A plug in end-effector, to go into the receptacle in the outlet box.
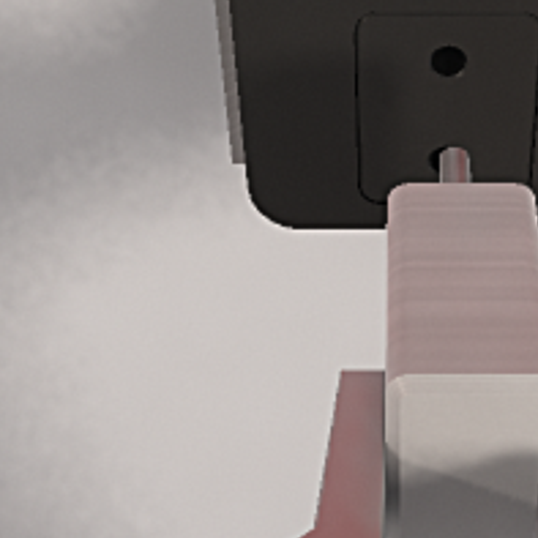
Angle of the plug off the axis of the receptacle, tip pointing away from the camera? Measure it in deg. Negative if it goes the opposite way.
0
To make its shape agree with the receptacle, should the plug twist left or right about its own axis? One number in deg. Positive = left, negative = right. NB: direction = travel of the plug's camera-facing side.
0
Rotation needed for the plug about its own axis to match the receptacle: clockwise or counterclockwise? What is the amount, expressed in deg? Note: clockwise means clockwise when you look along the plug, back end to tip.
0 degrees
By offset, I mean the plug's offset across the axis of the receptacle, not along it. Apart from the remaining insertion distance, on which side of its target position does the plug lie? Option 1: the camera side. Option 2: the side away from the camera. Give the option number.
2
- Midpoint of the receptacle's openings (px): (446, 113)
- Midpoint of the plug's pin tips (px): (452, 209)
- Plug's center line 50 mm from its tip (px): (466, 462)
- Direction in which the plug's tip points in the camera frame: [0.00, -0.65, 0.76]
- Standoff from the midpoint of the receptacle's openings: 22.5 mm
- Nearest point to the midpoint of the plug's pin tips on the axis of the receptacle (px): (451, 195)
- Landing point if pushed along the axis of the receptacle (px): (447, 127)
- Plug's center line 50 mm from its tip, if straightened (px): (466, 462)
